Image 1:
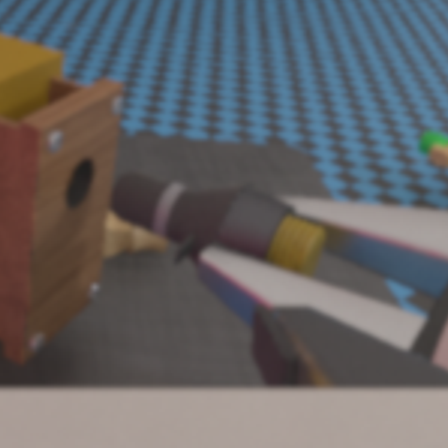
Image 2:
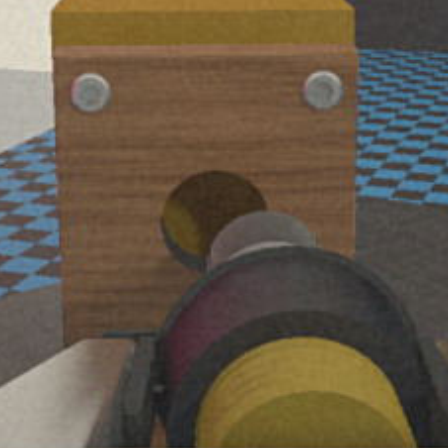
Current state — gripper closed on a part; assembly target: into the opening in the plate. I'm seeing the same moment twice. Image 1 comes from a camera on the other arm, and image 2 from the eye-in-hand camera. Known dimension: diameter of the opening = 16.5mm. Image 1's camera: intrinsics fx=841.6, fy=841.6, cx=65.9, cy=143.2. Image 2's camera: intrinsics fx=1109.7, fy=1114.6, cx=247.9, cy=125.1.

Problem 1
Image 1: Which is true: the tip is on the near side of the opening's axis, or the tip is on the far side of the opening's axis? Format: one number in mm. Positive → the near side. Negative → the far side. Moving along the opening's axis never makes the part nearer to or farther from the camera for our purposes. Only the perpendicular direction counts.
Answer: -6.5
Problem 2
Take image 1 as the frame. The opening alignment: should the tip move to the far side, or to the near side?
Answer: near side
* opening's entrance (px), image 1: x=80, y=183
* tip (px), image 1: x=120, y=192
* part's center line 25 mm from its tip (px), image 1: x=196, y=221
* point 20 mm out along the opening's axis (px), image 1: x=138, y=206
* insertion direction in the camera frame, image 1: [-0.84, -0.30, 0.46]
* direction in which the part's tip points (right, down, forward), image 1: [-0.84, -0.30, 0.46]
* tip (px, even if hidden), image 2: x=263, y=258
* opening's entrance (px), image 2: x=215, y=223
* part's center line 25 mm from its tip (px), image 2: x=278, y=332
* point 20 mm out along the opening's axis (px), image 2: x=220, y=271
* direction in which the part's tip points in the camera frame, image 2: [-0.06, -0.24, 0.97]
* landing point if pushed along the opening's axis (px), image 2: x=258, y=233
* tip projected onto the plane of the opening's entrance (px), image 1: x=90, y=181
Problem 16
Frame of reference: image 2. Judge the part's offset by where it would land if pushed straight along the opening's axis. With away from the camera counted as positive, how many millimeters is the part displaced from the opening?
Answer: 2.7 mm
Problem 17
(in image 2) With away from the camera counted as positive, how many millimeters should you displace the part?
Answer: -2.7 mm
